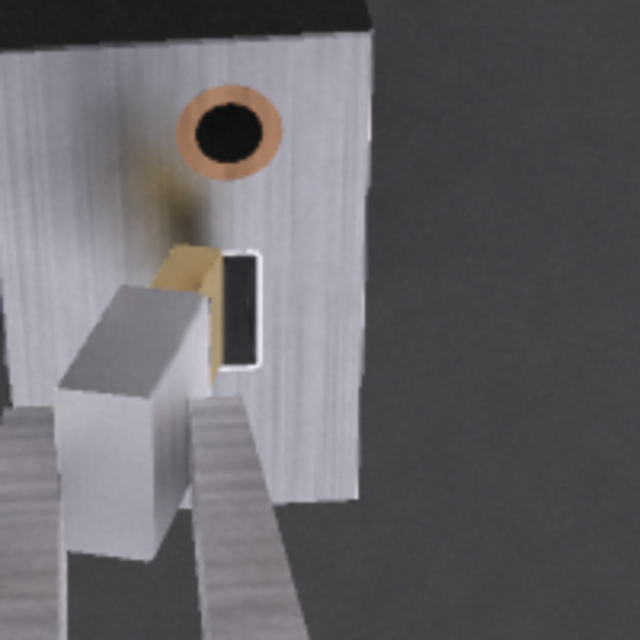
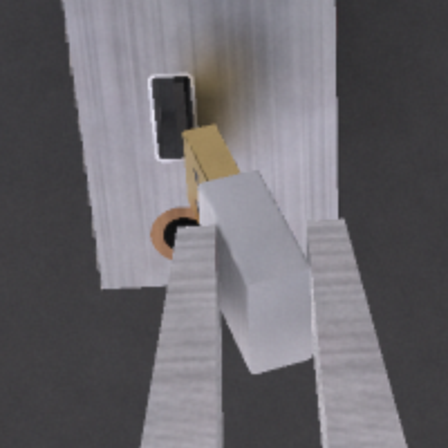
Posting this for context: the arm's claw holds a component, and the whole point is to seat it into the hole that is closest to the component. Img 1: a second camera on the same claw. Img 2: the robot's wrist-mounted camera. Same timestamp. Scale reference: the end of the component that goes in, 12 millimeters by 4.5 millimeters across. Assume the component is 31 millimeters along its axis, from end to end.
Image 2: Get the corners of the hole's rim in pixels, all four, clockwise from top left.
x=150, y=77, x=190, y=75, x=196, y=157, x=159, y=159
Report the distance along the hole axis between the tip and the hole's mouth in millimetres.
4.8 mm
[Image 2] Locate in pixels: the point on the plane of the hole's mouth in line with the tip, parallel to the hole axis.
x=201, y=143
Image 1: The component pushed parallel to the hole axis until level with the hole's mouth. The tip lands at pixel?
x=195, y=277
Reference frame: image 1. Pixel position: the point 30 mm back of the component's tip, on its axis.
x=109, y=468
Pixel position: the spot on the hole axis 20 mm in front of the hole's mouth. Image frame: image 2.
x=171, y=204
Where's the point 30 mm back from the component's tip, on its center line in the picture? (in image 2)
x=277, y=316
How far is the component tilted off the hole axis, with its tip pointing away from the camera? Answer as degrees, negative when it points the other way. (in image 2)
-5.2
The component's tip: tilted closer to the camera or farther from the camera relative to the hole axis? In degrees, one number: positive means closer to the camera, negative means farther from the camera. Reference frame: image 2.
5.2
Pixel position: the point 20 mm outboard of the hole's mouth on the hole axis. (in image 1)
x=247, y=437
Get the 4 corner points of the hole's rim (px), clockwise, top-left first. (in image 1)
x=203, y=256, x=257, y=253, x=258, y=364, x=205, y=367
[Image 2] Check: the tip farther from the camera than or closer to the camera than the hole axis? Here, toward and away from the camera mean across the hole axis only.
farther
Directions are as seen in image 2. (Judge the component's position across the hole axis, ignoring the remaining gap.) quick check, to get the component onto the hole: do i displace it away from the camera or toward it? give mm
toward the camera, 3.8 mm
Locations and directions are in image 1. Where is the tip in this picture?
x=198, y=304
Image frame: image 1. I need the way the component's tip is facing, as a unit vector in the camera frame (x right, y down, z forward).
[0.25, -0.49, 0.83]
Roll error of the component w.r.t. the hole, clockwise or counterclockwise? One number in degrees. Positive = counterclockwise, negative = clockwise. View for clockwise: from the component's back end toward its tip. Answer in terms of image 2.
0.0
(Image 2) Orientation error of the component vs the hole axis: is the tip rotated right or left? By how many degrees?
left, 17.6 degrees
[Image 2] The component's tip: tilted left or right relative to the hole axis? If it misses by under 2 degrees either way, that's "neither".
left
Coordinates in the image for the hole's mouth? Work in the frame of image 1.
x=231, y=311
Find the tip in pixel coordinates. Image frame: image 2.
x=201, y=162
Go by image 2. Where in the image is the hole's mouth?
x=174, y=118
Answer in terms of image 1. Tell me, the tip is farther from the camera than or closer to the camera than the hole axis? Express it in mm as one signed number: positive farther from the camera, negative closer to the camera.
-4.3
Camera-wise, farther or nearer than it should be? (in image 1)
Nearer
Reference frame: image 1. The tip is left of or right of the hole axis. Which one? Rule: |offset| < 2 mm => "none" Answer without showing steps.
left
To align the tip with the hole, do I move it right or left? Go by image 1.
right
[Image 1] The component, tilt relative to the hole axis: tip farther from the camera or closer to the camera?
farther
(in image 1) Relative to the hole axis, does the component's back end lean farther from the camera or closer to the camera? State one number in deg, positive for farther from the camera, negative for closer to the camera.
-8.3
